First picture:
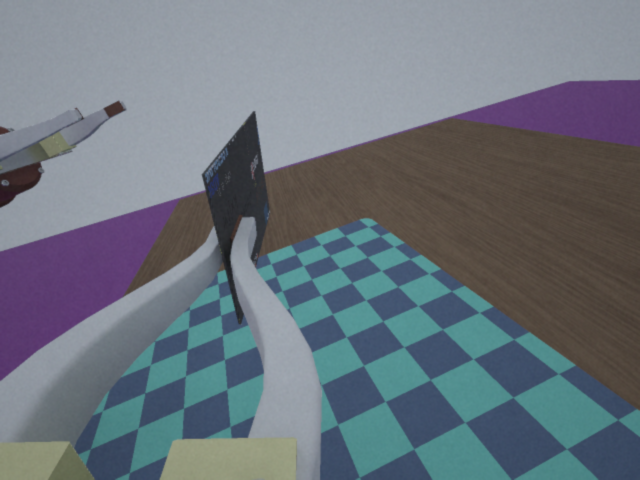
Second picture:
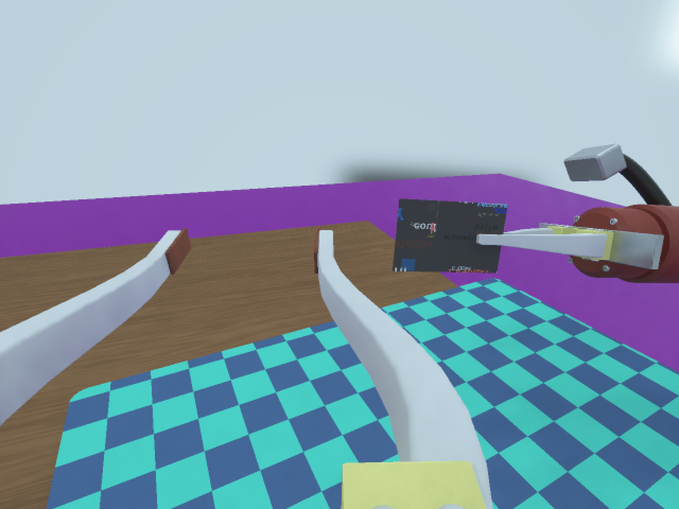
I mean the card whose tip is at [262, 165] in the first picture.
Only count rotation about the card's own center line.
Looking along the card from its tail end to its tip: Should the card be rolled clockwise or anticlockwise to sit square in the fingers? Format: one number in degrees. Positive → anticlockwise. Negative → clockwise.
-4

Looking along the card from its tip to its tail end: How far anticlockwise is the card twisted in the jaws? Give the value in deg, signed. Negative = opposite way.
-4

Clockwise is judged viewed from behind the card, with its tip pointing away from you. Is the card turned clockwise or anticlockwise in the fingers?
anticlockwise

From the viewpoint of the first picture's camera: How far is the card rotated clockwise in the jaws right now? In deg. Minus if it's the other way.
-4

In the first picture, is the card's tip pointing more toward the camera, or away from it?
away
